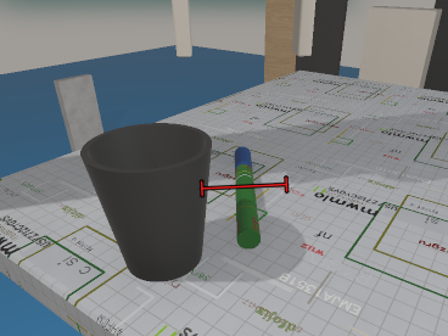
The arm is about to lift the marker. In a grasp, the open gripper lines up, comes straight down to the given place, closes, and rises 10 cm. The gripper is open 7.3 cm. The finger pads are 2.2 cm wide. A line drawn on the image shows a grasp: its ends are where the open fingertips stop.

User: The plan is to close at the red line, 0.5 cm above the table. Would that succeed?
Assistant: Yes.
